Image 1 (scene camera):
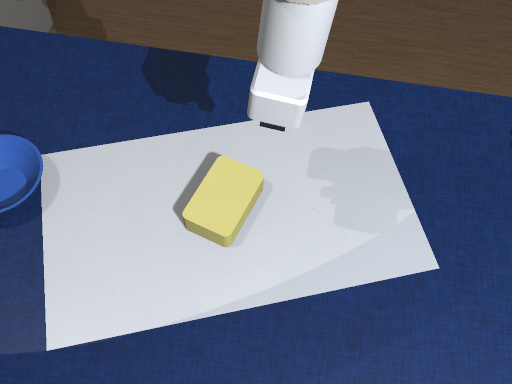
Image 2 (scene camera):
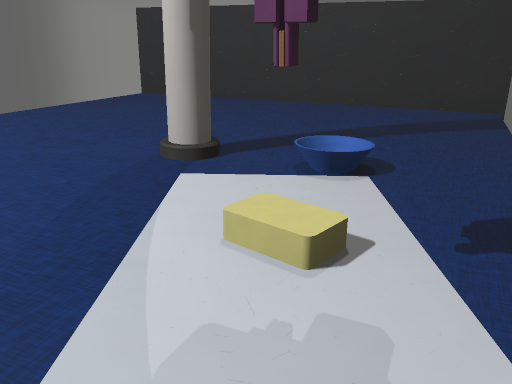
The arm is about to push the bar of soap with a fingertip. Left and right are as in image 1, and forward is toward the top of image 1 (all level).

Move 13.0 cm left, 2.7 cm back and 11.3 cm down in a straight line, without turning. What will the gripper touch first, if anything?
Nothing
